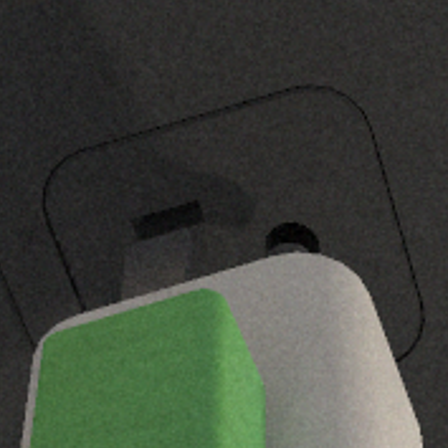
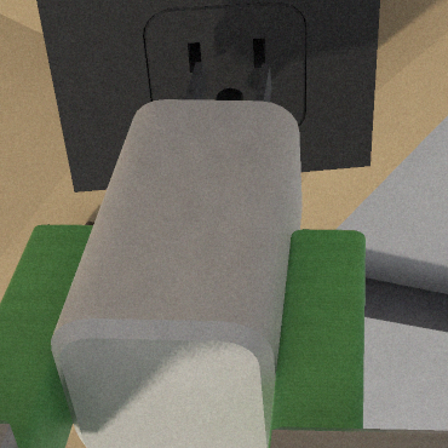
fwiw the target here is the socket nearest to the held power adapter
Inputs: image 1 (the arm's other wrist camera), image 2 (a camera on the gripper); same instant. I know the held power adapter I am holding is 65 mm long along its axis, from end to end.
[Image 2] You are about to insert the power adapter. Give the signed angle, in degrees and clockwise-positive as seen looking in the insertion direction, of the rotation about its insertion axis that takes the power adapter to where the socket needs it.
+2°
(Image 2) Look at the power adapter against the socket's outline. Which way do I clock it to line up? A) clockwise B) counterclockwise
A
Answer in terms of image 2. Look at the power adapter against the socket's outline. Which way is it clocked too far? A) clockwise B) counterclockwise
B
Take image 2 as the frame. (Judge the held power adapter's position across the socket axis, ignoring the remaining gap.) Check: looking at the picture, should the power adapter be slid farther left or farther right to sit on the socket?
Farther left
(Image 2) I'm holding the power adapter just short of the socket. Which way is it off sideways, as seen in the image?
Right.
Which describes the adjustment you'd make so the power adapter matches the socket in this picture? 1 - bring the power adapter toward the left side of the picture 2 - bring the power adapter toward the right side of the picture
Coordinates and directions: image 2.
1
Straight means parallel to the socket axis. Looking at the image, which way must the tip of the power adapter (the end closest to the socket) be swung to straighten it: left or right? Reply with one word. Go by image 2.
left
